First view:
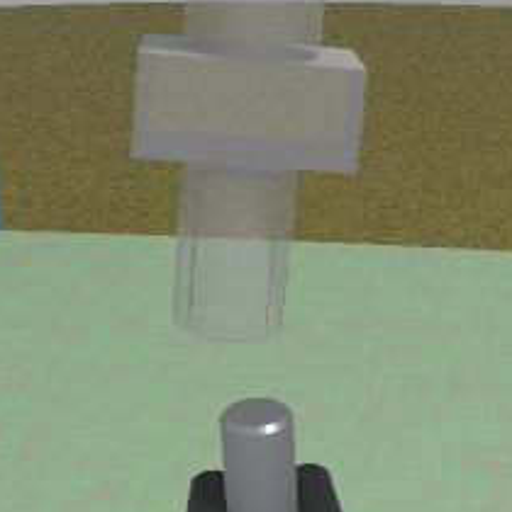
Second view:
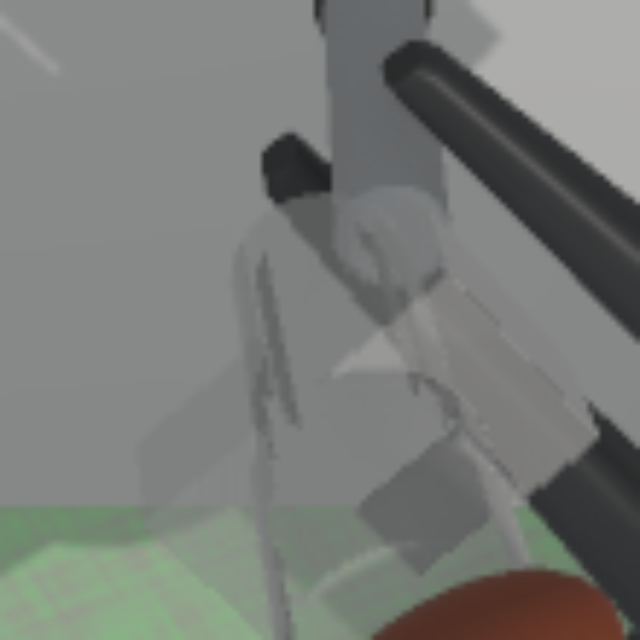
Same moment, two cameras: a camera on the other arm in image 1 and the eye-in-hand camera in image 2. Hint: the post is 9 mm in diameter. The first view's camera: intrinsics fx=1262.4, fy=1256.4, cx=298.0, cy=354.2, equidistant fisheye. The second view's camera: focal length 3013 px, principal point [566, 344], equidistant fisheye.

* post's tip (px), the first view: [256, 411]
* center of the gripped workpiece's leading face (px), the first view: [227, 321]
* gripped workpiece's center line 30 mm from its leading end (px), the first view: [248, 79]
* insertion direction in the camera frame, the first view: [0.04, 0.90, 0.44]
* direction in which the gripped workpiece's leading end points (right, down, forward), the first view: [-0.10, 0.92, 0.38]
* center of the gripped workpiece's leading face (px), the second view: [322, 277]
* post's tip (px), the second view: [393, 241]
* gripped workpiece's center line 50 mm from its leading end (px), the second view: [405, 608]
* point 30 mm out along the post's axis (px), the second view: [412, 459]
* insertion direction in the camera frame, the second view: [-0.09, -0.52, 0.85]
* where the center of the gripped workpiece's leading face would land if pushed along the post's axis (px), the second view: [319, 212]
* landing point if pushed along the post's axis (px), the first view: [232, 392]
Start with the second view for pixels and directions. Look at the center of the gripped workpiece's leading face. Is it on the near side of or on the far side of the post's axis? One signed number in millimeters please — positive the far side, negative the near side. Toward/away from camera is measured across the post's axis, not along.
-2.9
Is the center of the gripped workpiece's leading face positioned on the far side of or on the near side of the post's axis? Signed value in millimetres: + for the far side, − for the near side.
-2.9
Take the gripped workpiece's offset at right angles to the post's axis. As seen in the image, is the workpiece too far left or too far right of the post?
Too far left
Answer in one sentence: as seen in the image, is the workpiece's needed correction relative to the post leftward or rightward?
Its needed correction is rightward.
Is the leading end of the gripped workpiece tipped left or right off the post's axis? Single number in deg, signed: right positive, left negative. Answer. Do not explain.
-4.6
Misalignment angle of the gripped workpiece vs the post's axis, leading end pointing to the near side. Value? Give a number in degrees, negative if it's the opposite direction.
-7.3
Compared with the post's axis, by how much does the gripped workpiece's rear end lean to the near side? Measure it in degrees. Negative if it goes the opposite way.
7.3
